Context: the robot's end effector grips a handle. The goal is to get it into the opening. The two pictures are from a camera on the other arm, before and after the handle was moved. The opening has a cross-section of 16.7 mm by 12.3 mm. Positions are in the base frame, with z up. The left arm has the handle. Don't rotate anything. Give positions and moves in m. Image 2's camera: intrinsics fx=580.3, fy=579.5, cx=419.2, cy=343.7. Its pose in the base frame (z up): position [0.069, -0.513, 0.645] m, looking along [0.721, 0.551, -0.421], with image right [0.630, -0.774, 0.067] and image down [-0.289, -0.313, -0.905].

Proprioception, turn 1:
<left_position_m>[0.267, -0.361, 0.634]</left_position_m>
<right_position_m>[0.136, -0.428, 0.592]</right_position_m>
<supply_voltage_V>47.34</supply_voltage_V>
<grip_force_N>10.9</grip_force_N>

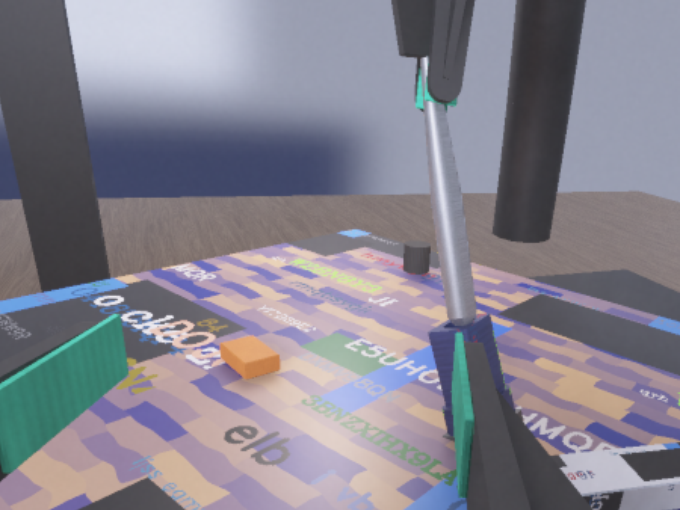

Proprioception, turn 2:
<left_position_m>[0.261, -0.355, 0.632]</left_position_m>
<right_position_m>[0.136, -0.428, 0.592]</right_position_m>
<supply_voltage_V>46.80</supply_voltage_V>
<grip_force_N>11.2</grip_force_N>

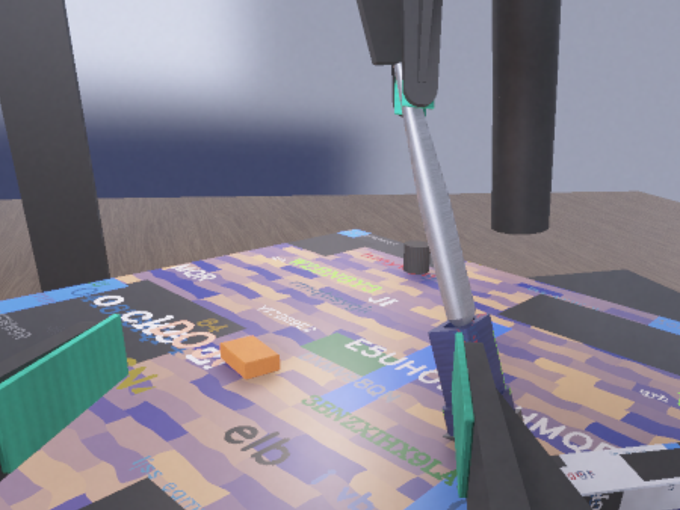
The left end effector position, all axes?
[0.261, -0.355, 0.632]

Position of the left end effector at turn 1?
[0.267, -0.361, 0.634]
